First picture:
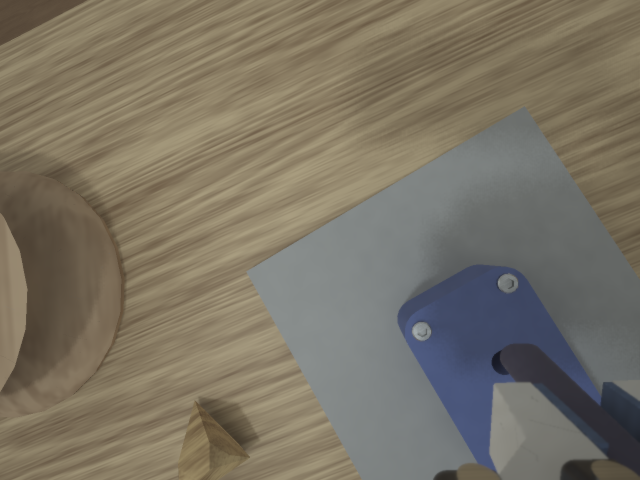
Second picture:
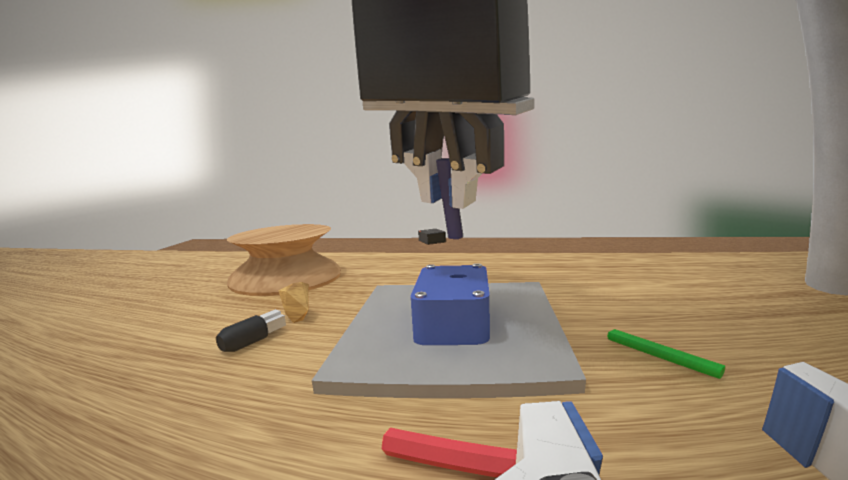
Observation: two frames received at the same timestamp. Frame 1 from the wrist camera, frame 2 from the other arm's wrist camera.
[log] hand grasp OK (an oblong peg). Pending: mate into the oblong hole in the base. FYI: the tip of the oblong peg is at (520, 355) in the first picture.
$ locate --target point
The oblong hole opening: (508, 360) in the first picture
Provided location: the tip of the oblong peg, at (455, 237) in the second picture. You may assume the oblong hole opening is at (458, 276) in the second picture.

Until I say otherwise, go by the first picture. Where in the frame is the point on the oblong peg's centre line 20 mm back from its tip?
(567, 407)

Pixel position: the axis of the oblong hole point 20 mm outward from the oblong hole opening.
(541, 384)

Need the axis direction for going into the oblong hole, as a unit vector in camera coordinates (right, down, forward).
[0.11, 0.04, 0.99]

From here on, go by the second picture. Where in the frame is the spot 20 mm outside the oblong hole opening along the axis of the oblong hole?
(457, 241)

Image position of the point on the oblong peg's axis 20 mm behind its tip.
(450, 204)

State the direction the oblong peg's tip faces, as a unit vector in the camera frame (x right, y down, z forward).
[0.15, 0.92, 0.36]

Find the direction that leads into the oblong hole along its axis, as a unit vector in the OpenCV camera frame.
[0.04, 0.98, 0.20]

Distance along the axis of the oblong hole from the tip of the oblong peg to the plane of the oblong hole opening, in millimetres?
20.8 mm

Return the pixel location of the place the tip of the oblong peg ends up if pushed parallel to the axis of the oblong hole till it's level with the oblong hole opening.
(457, 272)

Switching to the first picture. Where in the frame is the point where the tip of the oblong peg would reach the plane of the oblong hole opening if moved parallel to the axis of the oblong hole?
(490, 336)

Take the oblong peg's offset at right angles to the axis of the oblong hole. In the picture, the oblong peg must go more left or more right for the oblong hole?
More right

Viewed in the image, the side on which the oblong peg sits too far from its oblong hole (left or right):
Left

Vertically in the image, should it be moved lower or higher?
Lower

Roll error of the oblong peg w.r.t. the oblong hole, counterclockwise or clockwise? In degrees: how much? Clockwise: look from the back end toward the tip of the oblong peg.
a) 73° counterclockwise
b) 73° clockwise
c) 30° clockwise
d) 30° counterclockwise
c

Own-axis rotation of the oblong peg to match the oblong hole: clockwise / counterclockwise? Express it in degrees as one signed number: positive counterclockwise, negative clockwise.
30

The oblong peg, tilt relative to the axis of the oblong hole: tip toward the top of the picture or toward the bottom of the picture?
Up

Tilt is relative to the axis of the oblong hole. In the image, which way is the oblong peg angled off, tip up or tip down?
Tip up

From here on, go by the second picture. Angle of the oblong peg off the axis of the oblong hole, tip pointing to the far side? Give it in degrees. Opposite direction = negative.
10

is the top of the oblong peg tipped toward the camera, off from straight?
yes
